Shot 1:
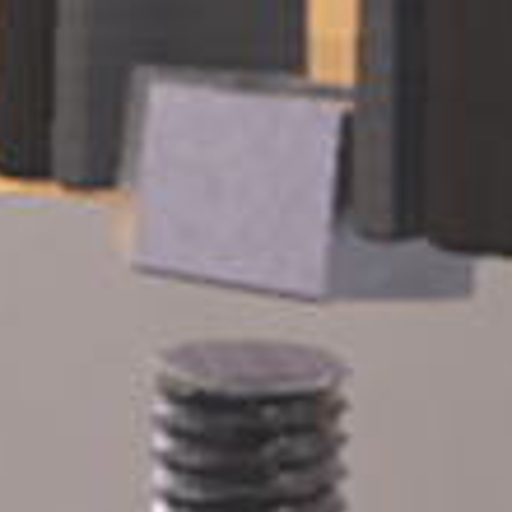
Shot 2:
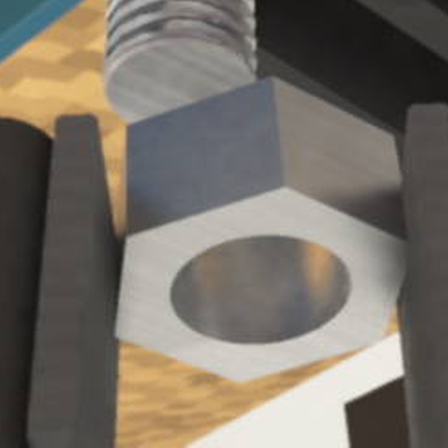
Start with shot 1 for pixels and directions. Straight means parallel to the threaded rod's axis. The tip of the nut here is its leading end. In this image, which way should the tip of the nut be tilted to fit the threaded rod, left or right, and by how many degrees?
Right, 5.0 degrees

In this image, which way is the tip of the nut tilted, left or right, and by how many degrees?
Left, 5.0 degrees

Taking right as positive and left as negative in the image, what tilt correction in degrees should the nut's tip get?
5.0°

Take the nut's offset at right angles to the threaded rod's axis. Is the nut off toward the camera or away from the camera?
toward the camera

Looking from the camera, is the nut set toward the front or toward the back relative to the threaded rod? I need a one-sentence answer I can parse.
It is set toward the front.

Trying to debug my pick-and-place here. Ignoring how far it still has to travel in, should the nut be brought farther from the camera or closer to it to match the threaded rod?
Farther

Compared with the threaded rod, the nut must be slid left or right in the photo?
Left

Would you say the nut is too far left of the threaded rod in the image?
No
